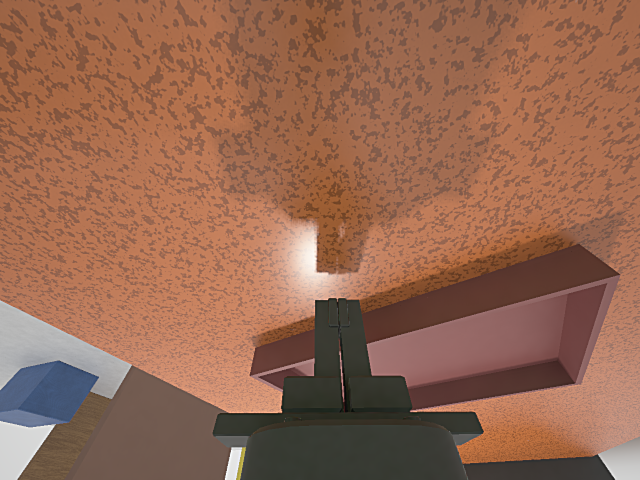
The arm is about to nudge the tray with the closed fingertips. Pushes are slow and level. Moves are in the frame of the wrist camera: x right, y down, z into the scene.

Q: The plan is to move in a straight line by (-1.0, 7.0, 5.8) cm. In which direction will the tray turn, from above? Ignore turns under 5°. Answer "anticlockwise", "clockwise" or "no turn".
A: anticlockwise

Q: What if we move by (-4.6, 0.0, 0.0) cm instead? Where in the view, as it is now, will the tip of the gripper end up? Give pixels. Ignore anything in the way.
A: (248, 305)

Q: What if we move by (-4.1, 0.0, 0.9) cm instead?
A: (263, 300)

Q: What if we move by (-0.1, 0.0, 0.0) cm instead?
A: (334, 305)

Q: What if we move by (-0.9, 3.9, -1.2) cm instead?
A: (319, 394)

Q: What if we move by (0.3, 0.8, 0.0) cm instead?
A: (341, 320)

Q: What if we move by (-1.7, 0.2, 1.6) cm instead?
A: (305, 301)
